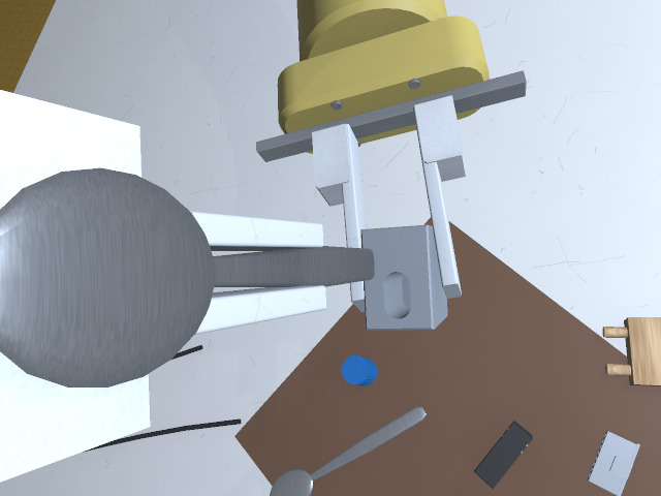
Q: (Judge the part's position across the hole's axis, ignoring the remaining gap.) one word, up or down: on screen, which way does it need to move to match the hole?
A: down

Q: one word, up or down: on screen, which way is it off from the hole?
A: up

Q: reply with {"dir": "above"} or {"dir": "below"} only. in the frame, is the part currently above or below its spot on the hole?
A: {"dir": "above"}

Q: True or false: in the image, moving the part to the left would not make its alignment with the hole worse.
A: False
